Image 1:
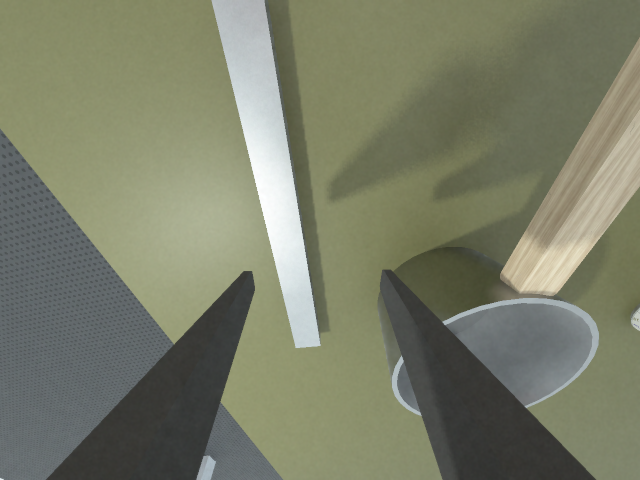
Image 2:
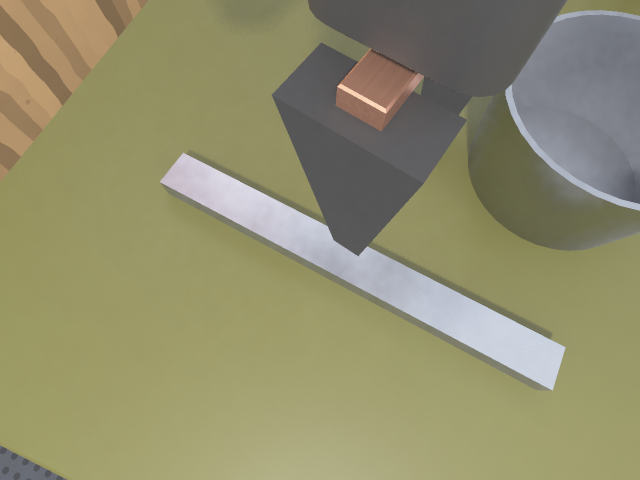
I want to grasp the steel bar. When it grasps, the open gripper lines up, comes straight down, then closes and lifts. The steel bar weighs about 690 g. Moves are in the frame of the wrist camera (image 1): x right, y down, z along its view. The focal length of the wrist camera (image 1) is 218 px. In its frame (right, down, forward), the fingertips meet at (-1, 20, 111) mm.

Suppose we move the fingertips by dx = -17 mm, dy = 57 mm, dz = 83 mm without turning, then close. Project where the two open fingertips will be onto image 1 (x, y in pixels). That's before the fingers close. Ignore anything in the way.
(263, 326) and (336, 325)

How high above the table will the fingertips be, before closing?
17 mm

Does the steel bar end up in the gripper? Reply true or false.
false

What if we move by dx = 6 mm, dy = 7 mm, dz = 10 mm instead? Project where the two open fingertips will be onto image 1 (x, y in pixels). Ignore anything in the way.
(270, 289) and (387, 288)

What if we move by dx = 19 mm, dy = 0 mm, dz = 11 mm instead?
(294, 276) and (409, 274)

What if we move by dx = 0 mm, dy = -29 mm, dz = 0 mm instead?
(253, 223) and (381, 222)

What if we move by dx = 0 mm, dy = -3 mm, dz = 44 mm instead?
(272, 263) and (363, 262)
